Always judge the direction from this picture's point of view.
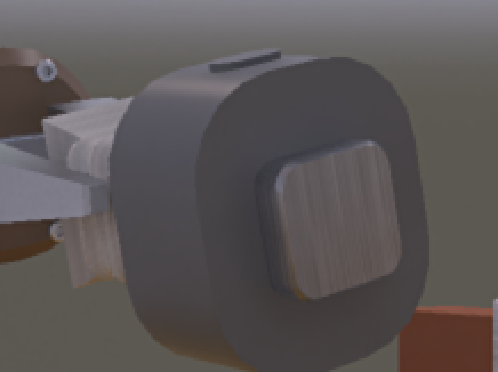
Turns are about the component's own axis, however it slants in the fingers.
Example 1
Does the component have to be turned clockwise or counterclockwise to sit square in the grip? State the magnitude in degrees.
Clockwise, 6 degrees
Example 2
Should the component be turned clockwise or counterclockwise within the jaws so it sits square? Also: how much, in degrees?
Clockwise, 6 degrees
